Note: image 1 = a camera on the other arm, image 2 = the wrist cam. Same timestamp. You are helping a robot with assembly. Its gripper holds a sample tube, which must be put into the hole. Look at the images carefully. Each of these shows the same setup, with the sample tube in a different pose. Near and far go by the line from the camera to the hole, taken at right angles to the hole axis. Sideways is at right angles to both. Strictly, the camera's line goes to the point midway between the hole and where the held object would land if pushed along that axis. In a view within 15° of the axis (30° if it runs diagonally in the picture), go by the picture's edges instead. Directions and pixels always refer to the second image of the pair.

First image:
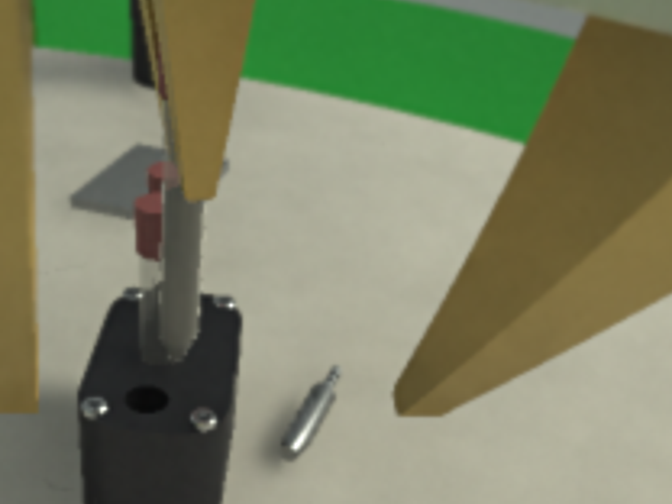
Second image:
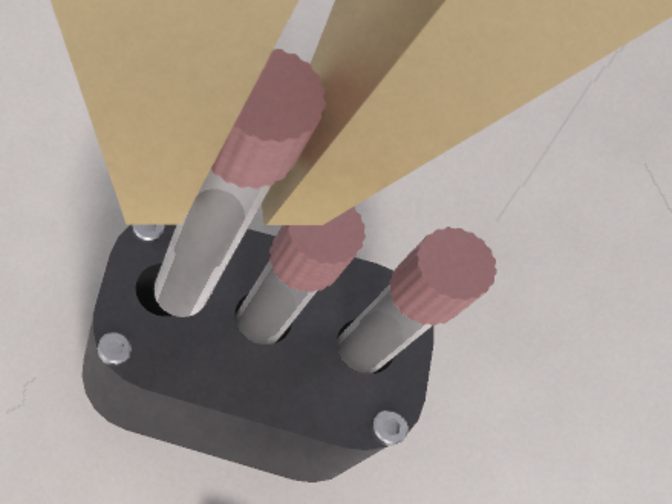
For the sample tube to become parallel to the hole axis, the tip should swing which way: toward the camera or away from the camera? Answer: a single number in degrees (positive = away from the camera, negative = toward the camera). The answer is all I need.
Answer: -2
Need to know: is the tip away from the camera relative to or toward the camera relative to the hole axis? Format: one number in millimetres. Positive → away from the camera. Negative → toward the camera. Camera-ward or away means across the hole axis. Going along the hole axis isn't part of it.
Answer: -6
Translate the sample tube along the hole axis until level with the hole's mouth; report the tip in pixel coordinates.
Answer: (166, 324)

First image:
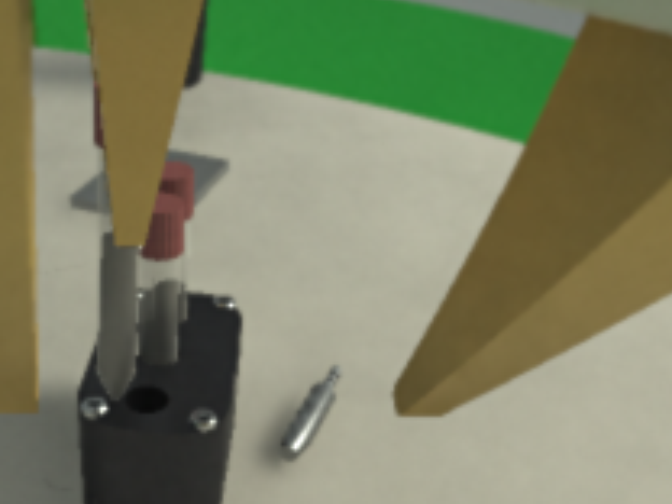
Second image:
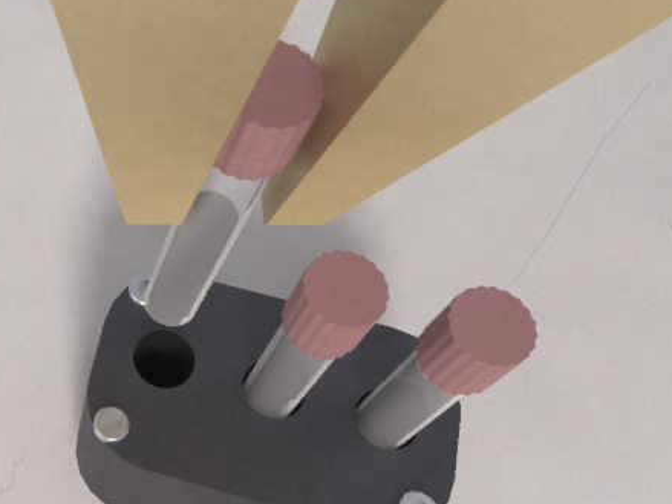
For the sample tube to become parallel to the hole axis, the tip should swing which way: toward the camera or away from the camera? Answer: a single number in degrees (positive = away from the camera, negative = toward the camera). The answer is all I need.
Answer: -2
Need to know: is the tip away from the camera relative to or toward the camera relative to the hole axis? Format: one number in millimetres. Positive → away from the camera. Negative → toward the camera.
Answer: 7
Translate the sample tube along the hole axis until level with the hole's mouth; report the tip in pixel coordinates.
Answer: (162, 318)
